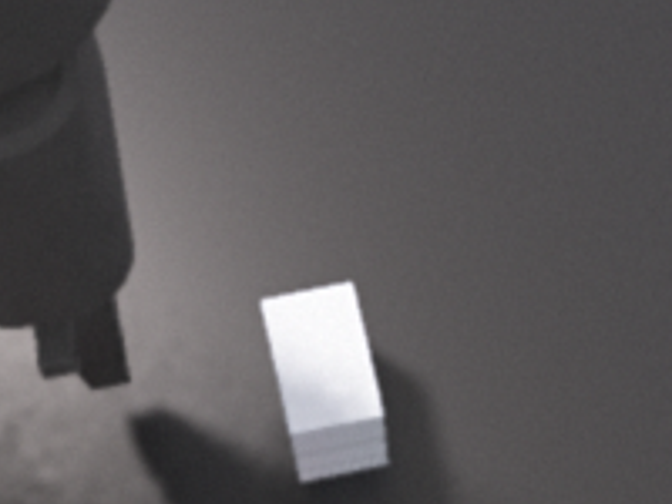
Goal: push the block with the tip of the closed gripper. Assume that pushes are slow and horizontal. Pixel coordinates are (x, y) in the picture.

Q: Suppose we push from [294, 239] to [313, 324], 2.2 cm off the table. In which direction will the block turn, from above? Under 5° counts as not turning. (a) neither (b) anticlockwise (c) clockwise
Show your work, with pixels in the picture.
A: In the picture, it goes mostly down.
The center of mass is at [325, 383]. Projected to the push's height, it's at [323, 369].
The push's line passes through the center of mass.
Pushing down, through the center of mass, slides it with almost no turn.
Answer: a
